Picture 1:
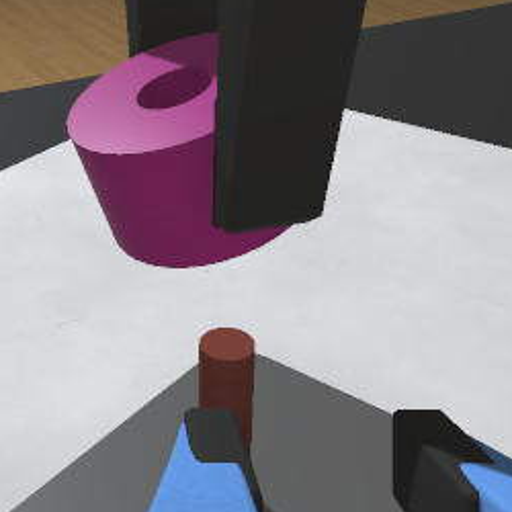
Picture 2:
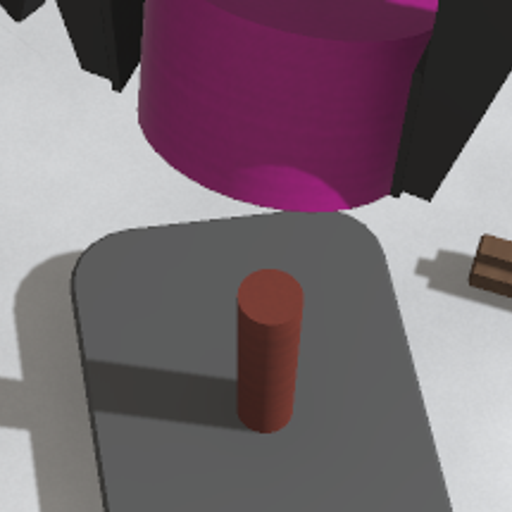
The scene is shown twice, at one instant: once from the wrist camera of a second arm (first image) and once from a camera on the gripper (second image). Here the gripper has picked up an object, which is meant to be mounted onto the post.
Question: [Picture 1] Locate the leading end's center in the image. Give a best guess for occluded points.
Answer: (214, 197)

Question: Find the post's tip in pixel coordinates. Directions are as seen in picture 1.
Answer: (227, 343)

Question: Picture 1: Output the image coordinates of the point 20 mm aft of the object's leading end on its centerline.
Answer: (177, 94)

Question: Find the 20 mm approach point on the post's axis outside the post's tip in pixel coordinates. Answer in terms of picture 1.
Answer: (229, 245)

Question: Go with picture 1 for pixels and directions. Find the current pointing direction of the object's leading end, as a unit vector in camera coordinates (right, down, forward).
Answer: [0.33, 0.83, 0.45]

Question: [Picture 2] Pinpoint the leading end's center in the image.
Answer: (277, 132)

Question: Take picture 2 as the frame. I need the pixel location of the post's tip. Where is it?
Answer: (270, 296)

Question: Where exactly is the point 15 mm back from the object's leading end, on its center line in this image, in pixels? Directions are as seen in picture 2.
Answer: (296, 16)

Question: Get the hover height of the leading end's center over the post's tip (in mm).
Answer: 30.6 mm

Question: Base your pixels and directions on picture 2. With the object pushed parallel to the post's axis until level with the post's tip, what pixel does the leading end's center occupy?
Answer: (270, 274)

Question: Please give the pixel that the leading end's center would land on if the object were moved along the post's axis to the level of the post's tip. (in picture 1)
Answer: (211, 352)

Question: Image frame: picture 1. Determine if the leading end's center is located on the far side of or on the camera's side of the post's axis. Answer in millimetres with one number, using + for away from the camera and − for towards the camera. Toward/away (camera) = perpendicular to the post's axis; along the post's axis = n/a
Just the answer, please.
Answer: -2.9

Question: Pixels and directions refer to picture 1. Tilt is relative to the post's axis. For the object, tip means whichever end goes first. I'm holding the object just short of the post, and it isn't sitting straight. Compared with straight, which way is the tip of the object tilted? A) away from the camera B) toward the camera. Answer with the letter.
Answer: A

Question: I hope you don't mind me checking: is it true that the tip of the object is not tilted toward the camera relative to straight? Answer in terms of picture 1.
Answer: Yes

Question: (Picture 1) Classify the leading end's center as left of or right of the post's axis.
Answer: Left

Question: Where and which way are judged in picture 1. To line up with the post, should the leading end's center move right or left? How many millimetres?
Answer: Right, 2.8 mm

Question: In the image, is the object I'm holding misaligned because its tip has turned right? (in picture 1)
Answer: Yes

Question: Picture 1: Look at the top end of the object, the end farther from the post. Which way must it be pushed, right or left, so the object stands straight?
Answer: Right

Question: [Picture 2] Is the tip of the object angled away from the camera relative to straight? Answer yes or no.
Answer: no

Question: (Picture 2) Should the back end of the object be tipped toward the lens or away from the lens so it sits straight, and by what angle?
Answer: Toward the lens, 19°
